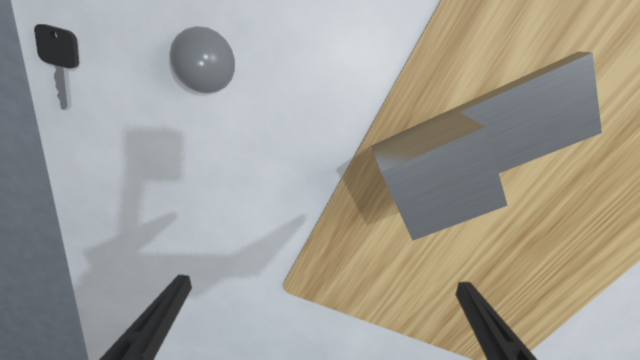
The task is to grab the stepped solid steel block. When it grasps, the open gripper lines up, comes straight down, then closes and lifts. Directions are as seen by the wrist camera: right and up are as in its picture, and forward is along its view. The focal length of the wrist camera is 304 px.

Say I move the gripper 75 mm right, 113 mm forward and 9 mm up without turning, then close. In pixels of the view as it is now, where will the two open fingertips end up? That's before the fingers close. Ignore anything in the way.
(360, 216) and (489, 219)

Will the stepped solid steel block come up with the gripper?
No.

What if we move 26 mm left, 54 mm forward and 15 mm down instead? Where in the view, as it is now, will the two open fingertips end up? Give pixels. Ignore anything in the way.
(185, 275) and (361, 280)

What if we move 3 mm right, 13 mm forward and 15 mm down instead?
(213, 308) and (450, 315)
